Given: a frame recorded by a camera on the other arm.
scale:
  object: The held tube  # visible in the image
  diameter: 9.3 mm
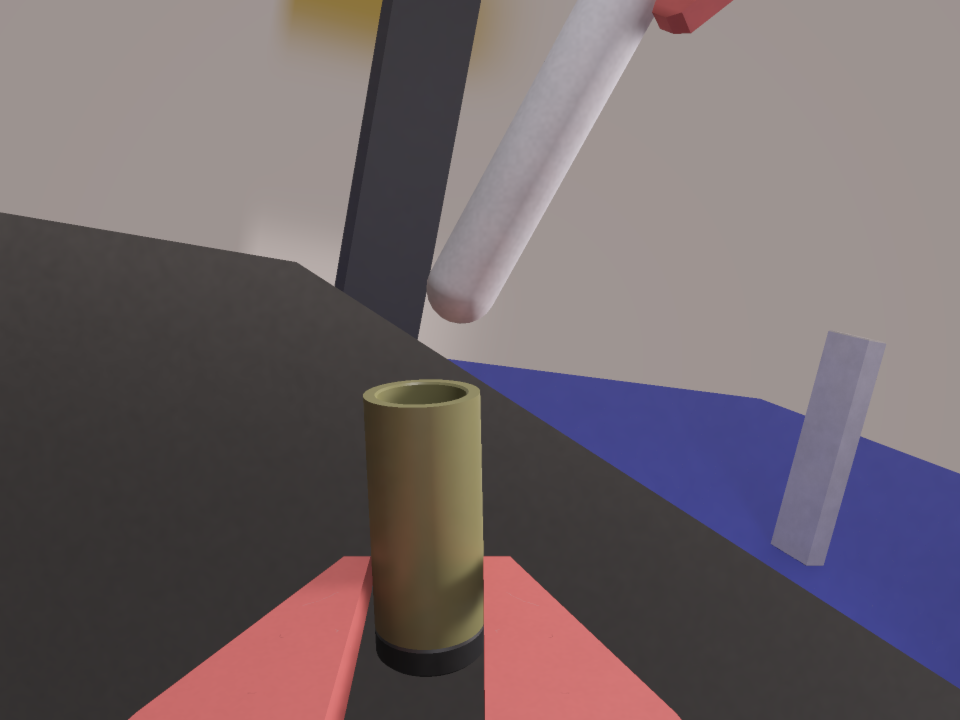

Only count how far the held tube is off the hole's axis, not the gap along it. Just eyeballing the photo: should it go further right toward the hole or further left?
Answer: It should go further left.
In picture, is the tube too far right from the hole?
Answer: Yes
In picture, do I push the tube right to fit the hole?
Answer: No
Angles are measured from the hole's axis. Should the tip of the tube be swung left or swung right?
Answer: It should be swung right.
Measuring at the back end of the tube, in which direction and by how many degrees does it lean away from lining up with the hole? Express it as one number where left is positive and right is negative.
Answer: -30°
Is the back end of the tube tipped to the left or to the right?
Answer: right
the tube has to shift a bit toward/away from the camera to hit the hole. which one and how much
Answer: away, 2 mm
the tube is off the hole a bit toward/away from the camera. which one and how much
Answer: toward, 2 mm
